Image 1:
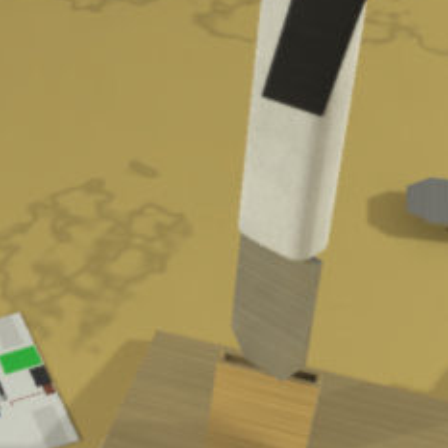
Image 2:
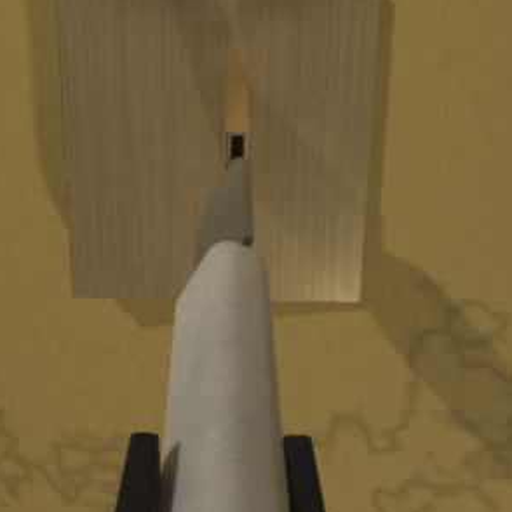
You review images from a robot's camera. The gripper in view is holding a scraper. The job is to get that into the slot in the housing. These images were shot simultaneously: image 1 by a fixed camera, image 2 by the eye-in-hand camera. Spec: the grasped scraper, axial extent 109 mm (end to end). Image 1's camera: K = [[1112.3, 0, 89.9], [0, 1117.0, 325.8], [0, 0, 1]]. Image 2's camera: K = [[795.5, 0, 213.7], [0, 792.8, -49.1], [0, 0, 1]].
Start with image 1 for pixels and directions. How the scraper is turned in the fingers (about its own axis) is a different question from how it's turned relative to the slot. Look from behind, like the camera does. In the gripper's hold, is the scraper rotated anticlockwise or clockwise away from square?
It's rotated clockwise by 28 degrees.
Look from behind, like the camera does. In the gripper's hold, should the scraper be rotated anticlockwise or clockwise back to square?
It should be rotated anticlockwise by 28 degrees.
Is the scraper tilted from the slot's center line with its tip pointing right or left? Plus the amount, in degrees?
right, 2°
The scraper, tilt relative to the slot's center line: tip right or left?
right
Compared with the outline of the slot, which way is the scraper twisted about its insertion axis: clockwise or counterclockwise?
It's twisted clockwise.
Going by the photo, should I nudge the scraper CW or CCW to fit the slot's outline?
Nudge it 28° CCW.
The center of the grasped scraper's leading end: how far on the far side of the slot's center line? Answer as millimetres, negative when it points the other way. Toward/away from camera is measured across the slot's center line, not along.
-3.5
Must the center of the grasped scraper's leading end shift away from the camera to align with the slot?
yes
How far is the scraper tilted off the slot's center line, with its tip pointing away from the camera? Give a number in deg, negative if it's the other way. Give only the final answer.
0
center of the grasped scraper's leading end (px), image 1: x=264, y=369
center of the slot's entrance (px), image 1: x=269, y=367
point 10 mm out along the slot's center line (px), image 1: x=275, y=338
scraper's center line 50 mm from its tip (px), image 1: x=286, y=204
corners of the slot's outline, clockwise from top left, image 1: x=225, y=352, x=317, y=375, x=315, y=382, x=223, y=359
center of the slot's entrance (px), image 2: x=237, y=179
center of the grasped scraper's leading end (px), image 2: x=222, y=179
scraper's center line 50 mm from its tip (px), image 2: x=221, y=318
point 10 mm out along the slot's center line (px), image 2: x=237, y=202
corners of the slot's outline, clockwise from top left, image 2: x=231, y=135, x=244, y=135, x=242, y=221, x=230, y=221
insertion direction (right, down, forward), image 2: [0.02, -0.28, 0.96]
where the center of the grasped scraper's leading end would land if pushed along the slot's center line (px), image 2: x=222, y=175
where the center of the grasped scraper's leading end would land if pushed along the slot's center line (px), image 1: x=263, y=375
